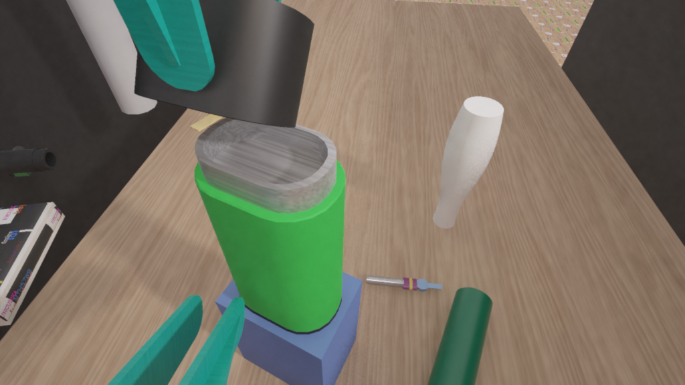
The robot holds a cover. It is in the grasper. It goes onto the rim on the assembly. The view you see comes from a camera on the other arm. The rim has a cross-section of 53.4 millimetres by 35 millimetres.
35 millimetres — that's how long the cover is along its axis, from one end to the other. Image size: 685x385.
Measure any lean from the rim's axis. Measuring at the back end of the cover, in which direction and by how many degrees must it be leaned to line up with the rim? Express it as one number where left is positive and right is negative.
+21°
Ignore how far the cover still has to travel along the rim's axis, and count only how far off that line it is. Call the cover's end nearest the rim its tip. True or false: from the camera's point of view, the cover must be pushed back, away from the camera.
False
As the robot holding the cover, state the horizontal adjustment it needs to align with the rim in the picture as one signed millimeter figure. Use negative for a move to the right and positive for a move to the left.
-13.4 mm
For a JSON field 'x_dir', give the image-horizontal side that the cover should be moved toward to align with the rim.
right
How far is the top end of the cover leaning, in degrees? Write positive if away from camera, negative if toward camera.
+28°
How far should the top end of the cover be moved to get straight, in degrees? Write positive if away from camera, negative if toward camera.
-28°
